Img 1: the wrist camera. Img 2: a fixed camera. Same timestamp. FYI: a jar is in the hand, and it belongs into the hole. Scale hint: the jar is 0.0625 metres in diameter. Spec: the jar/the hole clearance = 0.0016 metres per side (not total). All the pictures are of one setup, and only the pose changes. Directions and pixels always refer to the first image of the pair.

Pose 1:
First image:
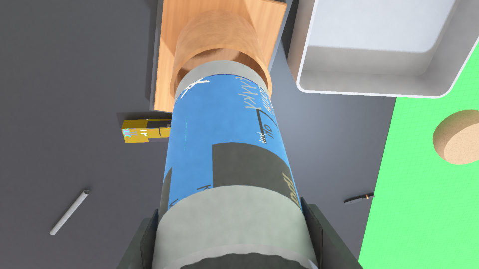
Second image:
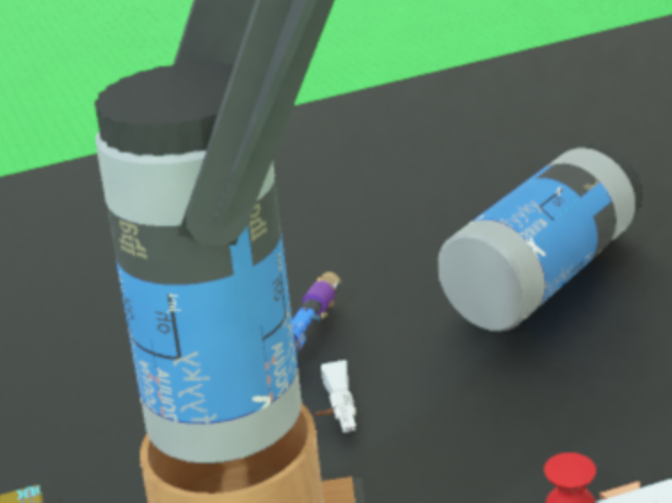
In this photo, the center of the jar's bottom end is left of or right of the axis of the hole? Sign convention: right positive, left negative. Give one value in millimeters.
0
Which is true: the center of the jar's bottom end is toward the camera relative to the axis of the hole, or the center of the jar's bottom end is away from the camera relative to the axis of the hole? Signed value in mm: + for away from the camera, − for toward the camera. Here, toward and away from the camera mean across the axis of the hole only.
0
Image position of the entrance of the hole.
(221, 92)
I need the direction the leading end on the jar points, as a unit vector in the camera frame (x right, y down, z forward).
[-0.08, -0.62, 0.78]

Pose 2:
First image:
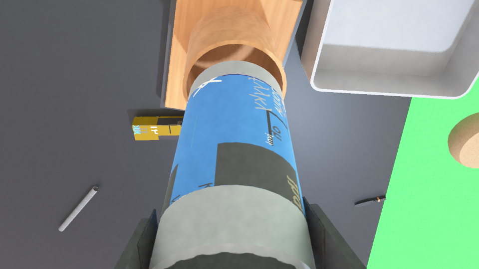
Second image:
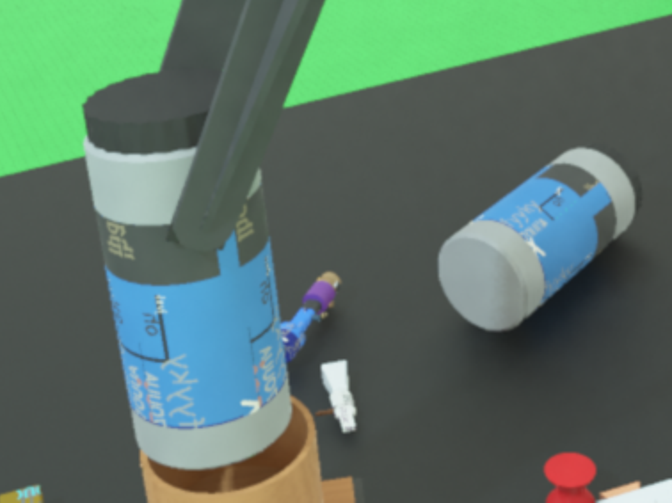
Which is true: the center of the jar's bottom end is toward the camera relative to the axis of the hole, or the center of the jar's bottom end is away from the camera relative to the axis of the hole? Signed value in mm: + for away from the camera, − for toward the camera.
+4
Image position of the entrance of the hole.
(234, 89)
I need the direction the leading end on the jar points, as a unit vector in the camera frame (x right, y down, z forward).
[0.00, -0.61, 0.79]

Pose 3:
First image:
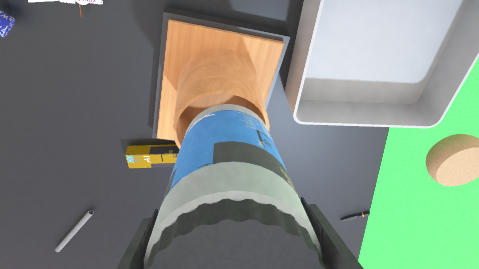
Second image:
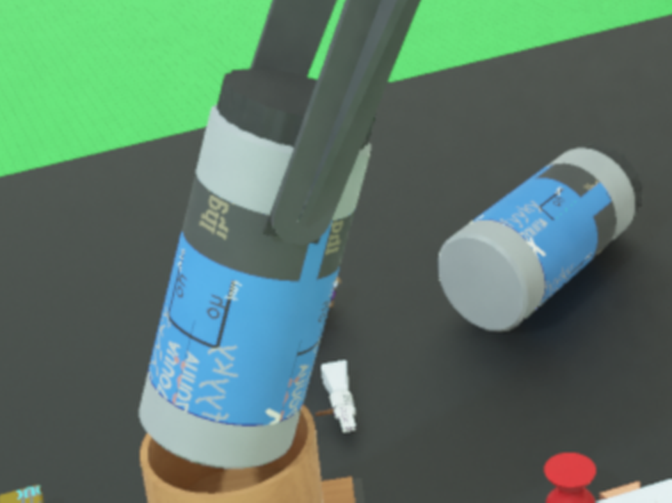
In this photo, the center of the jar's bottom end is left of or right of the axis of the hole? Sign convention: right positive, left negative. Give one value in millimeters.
+4
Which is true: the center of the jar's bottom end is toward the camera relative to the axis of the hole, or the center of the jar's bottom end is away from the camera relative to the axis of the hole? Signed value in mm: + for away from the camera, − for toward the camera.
+5
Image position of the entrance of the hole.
(221, 132)
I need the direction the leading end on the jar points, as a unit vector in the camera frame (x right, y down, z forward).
[-0.05, -0.31, 0.95]

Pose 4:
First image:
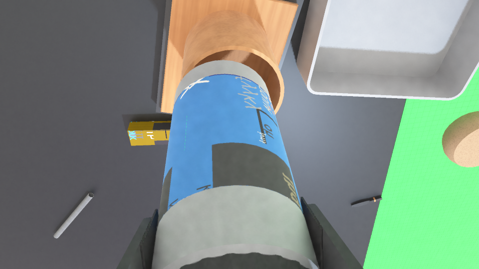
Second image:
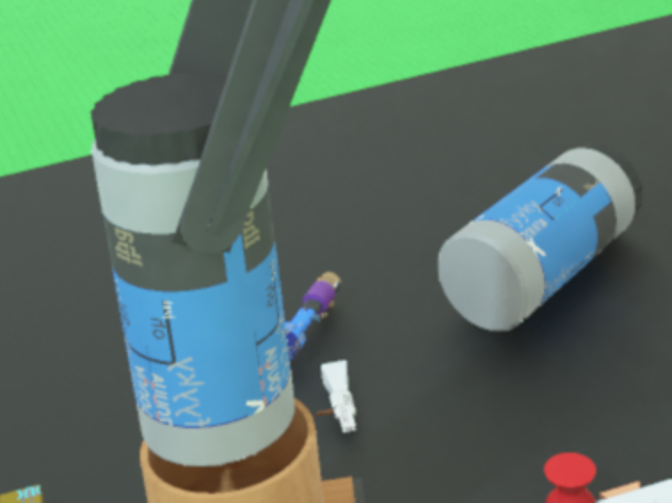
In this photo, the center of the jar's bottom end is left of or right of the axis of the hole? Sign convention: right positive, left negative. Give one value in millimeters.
-7
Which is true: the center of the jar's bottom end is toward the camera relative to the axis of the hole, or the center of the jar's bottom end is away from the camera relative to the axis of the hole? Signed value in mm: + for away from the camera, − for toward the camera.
+1
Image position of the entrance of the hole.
(232, 95)
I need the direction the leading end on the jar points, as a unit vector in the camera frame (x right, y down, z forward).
[-0.08, -0.62, 0.78]
